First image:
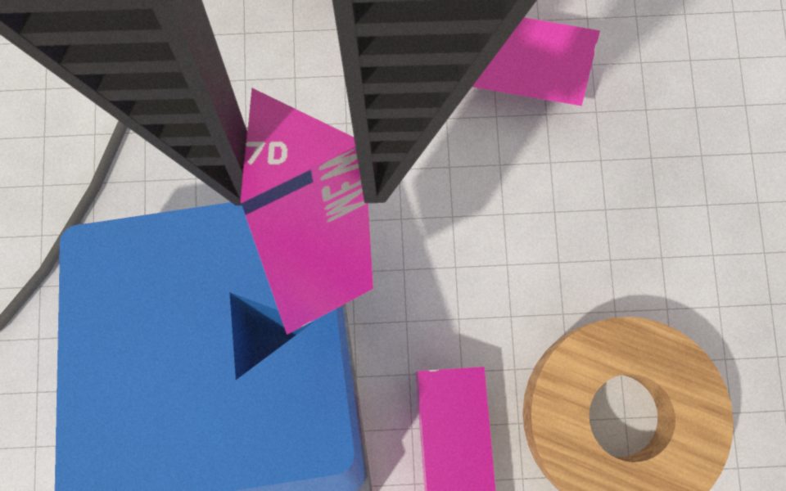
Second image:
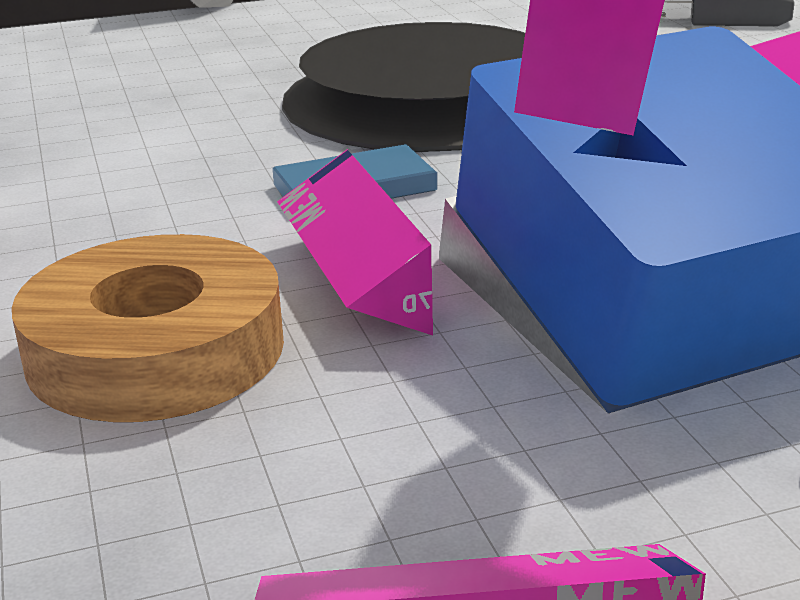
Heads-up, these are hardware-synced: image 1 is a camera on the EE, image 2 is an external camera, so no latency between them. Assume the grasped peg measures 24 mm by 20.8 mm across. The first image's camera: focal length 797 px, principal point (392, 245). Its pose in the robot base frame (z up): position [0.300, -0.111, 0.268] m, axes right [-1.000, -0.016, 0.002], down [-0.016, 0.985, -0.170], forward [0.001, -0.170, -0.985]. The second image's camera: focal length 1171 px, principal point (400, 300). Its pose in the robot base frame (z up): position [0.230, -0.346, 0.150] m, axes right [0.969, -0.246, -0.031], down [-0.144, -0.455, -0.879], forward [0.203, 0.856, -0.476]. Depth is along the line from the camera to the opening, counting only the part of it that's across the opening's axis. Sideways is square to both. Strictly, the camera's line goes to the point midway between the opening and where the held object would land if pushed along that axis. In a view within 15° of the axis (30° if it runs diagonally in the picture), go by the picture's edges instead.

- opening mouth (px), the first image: (259, 331)
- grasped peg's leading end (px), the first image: (317, 288)
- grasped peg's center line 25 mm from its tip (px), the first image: (307, 244)
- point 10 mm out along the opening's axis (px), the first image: (251, 319)
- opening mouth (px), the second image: (628, 141)
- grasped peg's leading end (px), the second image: (578, 104)
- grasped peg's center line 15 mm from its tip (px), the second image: (590, 40)
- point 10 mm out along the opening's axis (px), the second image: (638, 101)
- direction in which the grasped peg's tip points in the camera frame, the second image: [-0.05, 0.71, 0.70]
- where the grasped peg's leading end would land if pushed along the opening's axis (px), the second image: (566, 164)
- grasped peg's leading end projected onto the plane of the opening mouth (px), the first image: (324, 308)

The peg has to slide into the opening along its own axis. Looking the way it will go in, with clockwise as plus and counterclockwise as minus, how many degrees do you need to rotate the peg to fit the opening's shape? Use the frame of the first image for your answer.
-8°

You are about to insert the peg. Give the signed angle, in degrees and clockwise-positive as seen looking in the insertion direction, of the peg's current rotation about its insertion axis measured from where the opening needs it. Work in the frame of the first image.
+8°

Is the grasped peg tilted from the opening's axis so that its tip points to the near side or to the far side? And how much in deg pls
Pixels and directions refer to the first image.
2° to the near side

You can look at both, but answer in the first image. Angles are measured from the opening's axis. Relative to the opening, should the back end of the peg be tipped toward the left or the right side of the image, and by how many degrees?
Toward the left side, 3 degrees

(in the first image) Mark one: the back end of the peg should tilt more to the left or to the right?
left
